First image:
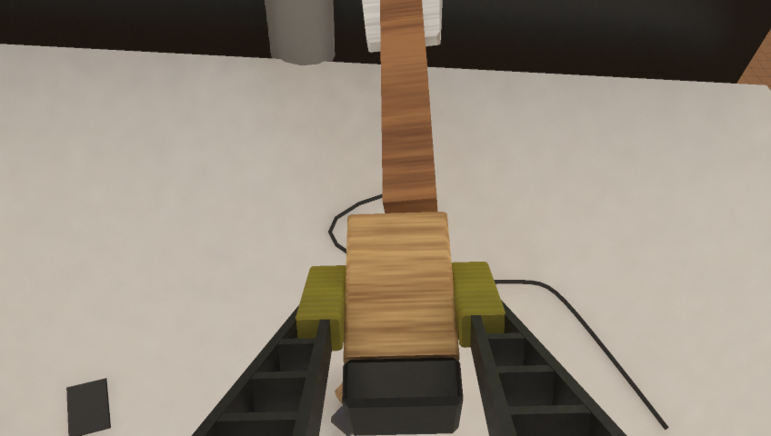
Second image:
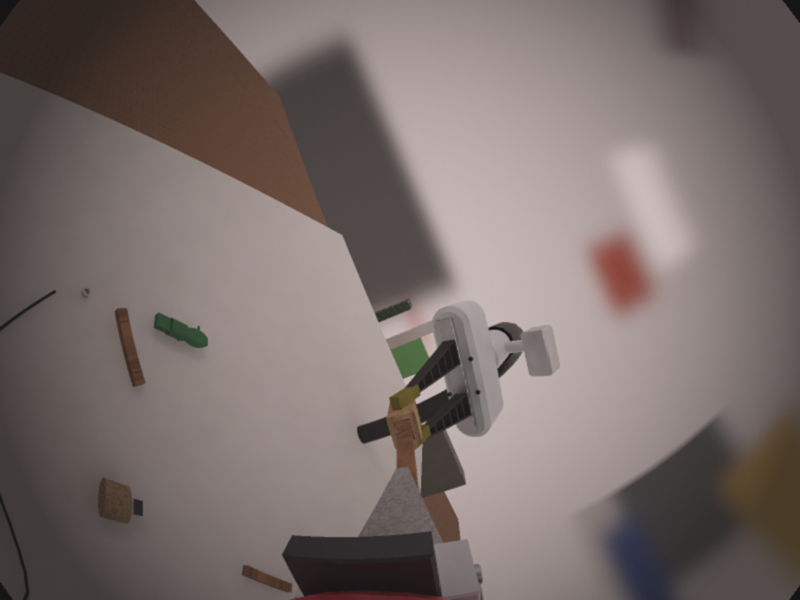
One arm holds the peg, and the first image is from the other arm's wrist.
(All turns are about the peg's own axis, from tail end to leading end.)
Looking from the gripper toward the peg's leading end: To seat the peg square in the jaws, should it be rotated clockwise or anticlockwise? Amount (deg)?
0.0 degrees

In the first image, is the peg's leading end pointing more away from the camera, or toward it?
Toward

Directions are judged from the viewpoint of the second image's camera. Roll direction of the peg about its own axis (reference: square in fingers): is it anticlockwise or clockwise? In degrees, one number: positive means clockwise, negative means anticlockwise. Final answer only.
0.0

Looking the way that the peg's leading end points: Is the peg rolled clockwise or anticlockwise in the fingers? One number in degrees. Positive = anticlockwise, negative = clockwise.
0.0
